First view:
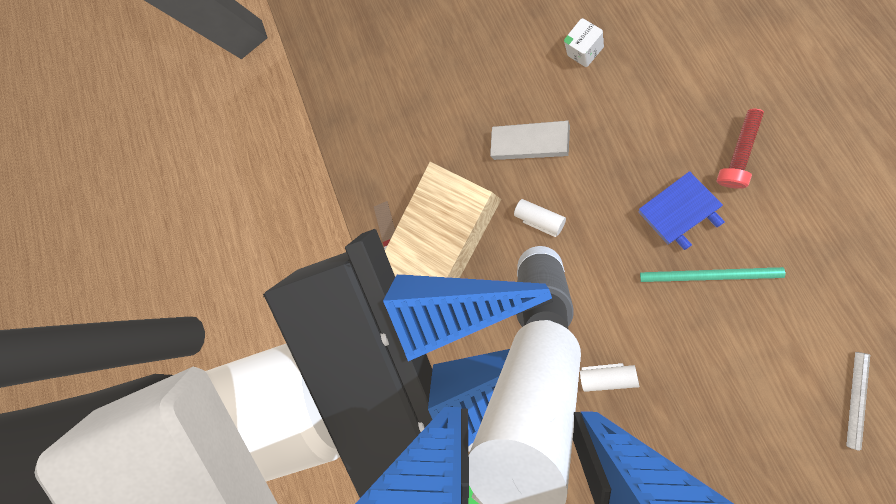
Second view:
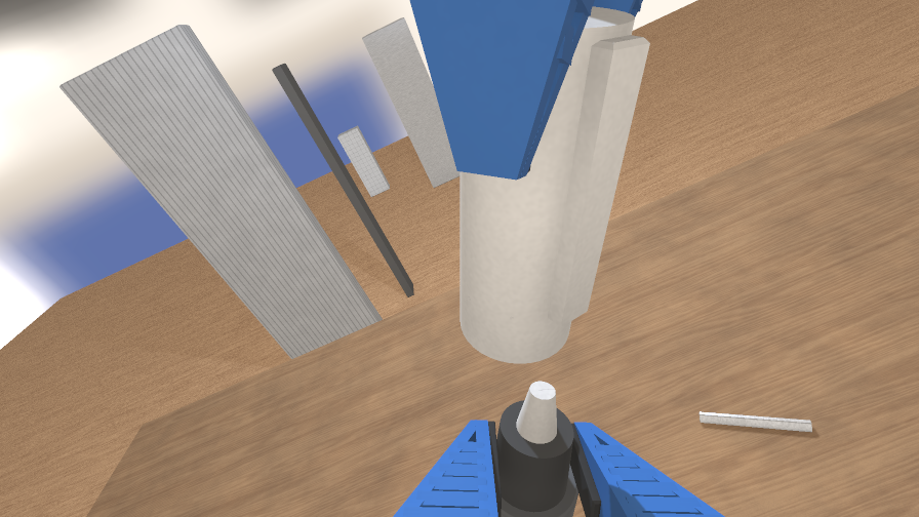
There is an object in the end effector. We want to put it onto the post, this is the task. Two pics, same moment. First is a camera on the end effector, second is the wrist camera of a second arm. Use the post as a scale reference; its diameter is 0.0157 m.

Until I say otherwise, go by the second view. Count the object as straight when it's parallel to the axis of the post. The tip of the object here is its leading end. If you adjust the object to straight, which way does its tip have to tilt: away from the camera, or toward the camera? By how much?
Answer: Toward the camera, 10 degrees
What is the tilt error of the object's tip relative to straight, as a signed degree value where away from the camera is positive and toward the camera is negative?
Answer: +10°
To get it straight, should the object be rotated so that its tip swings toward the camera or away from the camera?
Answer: Toward the camera
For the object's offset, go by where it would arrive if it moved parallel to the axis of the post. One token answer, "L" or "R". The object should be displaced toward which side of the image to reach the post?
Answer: R
